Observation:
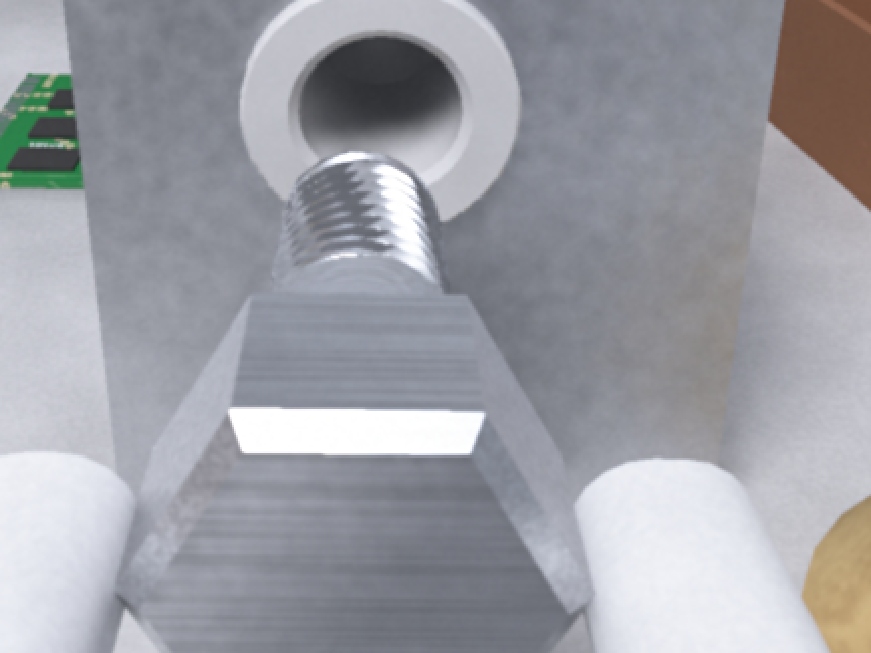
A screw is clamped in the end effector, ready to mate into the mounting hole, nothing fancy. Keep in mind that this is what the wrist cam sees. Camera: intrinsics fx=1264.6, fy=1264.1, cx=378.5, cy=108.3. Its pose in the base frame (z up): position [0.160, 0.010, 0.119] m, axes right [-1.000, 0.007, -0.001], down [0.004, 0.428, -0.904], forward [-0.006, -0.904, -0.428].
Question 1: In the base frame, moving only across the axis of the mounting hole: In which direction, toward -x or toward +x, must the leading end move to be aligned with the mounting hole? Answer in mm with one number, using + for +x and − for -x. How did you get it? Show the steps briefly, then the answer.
Move to the right ≈ 2.0 mm, along [-1.00, 0.00, 0.00]
Move further from the camera ≈ -6.6 mm, along [0.00, 0.00, -1.00]
x: 2.0 × -1.0 + -6.6 × 0.0 = -2.0 mm
Answer: -2.0
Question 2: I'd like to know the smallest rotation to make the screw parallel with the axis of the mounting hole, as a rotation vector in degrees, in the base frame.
[-6, 0, 0]
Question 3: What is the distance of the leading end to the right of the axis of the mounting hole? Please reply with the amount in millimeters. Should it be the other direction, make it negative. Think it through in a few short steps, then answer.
Leading end at (361, 221), mounting hole at (380, 116)
Gap along the axis ≈ 10.7 mm
Pushed straight in, it lands at (361, 171)
Its miss has a component of 19.2 px to the left
Scale that way ≈ 9.38 px/mm
Offset = 19.2 / 9.38 = 2.0 mm
Answer: -2.0
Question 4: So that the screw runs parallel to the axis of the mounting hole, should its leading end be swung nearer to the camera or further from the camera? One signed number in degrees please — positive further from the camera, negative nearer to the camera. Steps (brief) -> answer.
If it were straight, the screw would be seen about 30° from end-on
It's seen about 24° from end-on
Its rear end leans 30 - 24 = 6° nearer to the camera, so its leading end points further from the camera
Answer: -6
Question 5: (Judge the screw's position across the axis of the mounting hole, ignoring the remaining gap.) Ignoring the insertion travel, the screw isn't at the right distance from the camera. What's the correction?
Bring it closer to the camera.
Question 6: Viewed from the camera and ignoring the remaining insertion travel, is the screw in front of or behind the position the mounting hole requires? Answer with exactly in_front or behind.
behind
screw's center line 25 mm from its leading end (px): (358, 347)
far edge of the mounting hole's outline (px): (380, 188)
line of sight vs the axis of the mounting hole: 26°
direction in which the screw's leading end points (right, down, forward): [-0.01, -0.32, 0.95]
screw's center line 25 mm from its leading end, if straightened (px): (359, 376)
